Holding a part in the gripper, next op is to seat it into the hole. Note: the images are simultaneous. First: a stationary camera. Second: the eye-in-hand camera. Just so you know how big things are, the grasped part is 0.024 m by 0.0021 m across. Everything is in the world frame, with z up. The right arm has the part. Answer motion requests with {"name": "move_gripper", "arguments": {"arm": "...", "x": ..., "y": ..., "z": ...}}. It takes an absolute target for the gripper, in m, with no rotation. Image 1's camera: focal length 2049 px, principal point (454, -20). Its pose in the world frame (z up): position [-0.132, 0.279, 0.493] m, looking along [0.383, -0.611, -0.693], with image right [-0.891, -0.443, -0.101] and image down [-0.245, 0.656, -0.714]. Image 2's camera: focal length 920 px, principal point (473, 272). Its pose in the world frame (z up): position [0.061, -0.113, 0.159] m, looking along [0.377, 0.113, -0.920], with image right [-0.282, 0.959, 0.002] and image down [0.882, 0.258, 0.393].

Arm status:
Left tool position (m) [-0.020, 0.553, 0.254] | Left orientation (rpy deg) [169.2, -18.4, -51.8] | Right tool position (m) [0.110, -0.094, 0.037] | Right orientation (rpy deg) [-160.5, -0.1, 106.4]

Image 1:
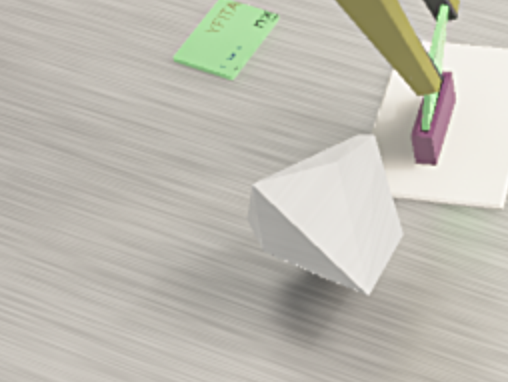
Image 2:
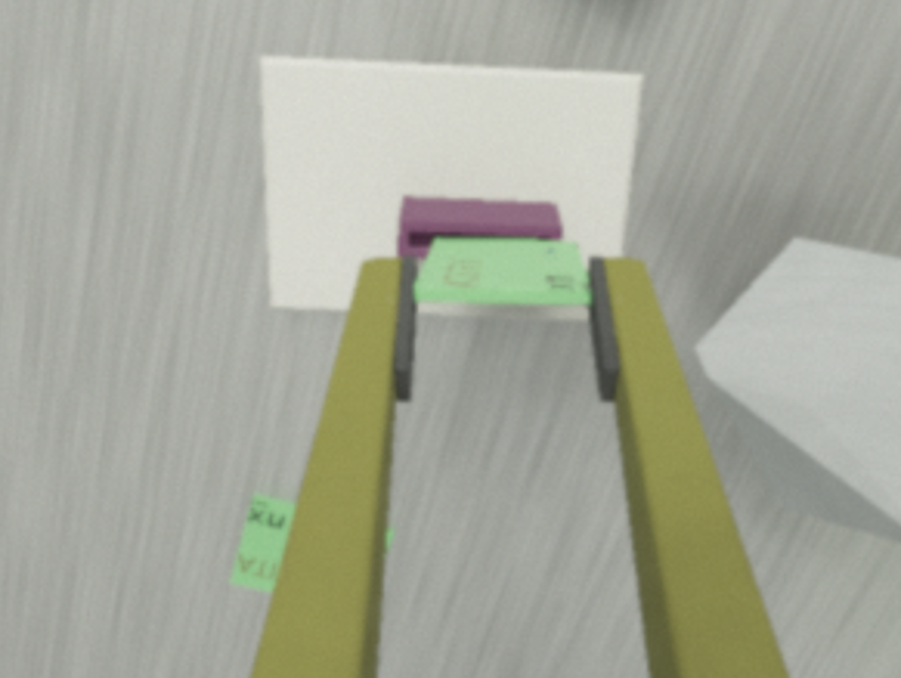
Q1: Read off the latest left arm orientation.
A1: [169.2, -18.4, -51.8]
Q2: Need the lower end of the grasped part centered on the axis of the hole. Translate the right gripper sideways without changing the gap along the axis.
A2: {"name": "move_gripper", "arguments": {"arm": "right", "x": 0.113, "y": -0.098, "z": 0.037}}
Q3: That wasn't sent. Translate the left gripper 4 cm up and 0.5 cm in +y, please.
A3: {"name": "move_gripper", "arguments": {"arm": "left", "x": -0.020, "y": 0.558, "z": 0.294}}
